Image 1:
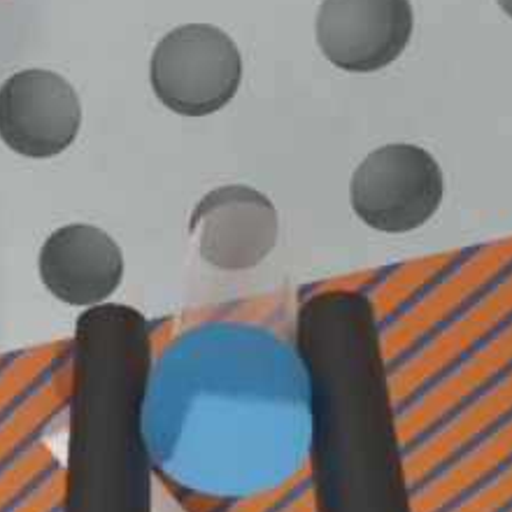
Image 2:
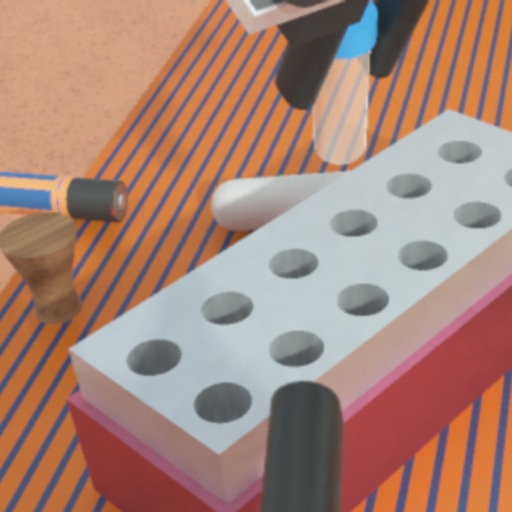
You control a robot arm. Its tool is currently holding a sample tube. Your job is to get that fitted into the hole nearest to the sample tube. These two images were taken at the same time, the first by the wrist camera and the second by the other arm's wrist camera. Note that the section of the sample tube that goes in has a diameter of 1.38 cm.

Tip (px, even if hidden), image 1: (242, 246)
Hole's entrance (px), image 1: (233, 228)
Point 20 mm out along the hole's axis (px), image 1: (237, 258)
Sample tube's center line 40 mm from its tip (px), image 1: (225, 422)
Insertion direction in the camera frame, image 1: [0.12, -0.31, 0.94]
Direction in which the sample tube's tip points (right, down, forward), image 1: [0.19, -0.48, 0.86]
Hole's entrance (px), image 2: (362, 299)
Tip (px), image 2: (339, 148)
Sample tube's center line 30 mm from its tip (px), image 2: (341, 53)
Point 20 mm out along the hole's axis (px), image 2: (361, 243)
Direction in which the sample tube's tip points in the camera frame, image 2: [0.01, 0.58, 0.81]
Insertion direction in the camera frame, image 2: [0.06, 0.73, 0.68]
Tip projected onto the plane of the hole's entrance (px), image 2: (344, 285)
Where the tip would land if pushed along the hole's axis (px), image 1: (232, 178)
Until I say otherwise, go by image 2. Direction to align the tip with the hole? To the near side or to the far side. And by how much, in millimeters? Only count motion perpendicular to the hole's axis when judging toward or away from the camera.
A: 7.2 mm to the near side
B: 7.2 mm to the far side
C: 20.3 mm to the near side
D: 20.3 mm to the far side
A
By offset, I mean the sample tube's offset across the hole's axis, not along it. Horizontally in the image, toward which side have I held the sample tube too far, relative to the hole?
The left.
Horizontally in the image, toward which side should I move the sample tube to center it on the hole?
The right.
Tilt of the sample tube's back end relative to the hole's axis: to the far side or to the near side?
Near side
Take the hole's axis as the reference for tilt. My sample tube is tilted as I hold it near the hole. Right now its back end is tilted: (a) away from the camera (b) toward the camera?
b
